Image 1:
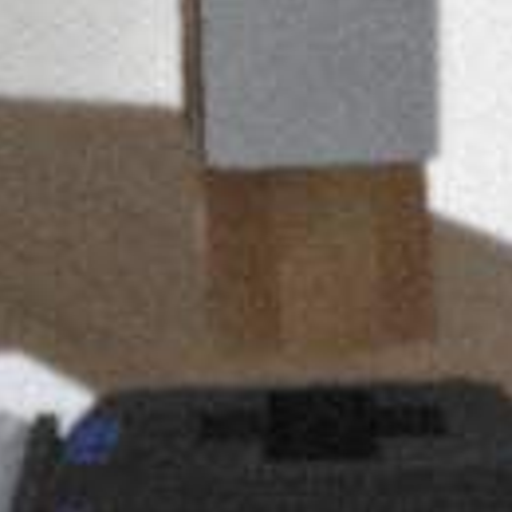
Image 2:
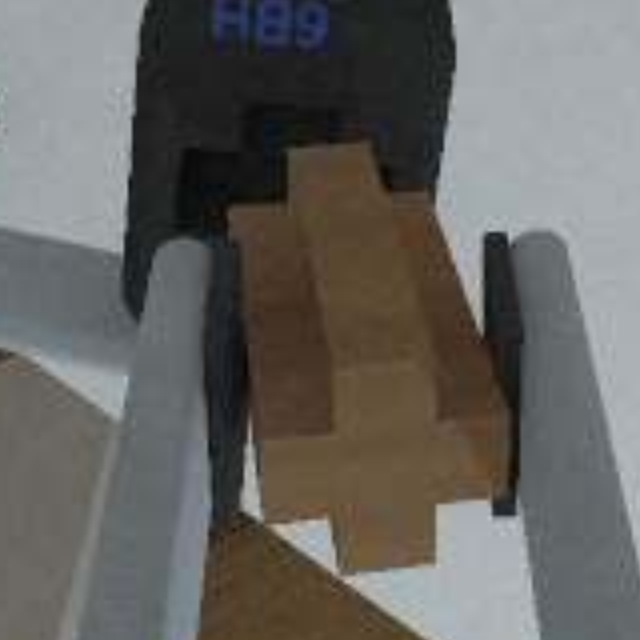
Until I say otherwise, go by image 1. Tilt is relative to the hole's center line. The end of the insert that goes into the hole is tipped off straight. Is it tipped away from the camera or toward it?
toward
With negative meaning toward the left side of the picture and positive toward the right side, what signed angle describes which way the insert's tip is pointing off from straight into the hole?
+3°
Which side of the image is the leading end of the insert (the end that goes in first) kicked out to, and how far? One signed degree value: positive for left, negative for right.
-3°
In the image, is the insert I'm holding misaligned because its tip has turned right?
Yes
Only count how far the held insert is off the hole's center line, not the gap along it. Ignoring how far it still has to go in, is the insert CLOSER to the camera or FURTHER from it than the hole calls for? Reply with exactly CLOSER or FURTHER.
FURTHER
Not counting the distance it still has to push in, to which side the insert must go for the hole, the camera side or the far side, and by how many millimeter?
To the camera side, 5 mm.
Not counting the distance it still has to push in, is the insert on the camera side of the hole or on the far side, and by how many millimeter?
On the far side, 5 mm.
